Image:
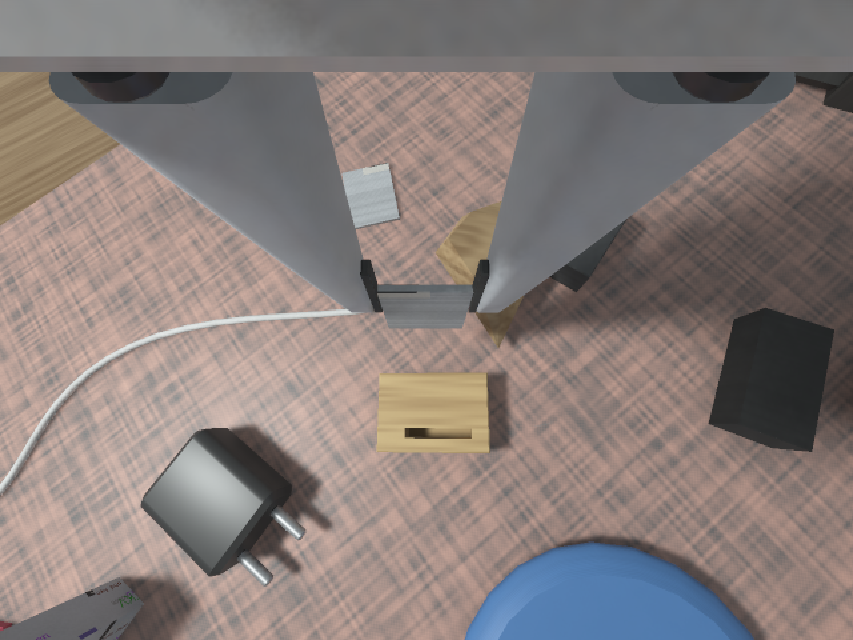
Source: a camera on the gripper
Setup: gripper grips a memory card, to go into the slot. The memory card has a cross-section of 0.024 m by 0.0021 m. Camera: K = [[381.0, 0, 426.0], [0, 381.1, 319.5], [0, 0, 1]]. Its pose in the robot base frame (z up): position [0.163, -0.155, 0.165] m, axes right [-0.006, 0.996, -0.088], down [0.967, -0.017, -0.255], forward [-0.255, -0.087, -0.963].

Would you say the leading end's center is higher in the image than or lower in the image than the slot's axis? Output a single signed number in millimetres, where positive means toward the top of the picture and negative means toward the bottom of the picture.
34.8

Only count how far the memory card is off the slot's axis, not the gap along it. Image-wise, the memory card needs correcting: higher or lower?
Lower

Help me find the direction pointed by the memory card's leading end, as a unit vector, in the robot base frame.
[0.05, -0.09, -0.99]

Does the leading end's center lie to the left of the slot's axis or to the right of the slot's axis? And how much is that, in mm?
left, 2.1 mm

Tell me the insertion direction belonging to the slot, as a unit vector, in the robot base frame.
[0.00, 0.00, -1.00]

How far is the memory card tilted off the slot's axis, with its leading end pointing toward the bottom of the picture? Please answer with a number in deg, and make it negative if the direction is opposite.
3

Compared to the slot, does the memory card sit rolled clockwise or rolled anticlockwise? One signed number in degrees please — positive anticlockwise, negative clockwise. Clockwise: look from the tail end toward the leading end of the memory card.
0
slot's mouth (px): (438, 433)
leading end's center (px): (425, 325)
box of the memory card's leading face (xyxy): [388, 322, 462, 328]
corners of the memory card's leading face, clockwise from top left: (389, 322), (462, 322), (462, 328), (388, 328)
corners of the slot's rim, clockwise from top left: (404, 428), (471, 428), (472, 438), (404, 438)
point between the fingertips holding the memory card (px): (425, 306)
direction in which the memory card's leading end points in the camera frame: [0.00, 0.31, 0.95]
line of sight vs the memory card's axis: 17 degrees

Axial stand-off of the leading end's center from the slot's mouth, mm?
Unclear from nearly end-on: probably 24 to 40 mm. A side view would settle it.
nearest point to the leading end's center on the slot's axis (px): (432, 436)
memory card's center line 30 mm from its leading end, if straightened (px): (414, 297)
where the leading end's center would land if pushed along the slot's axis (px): (432, 343)
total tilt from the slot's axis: 6 degrees
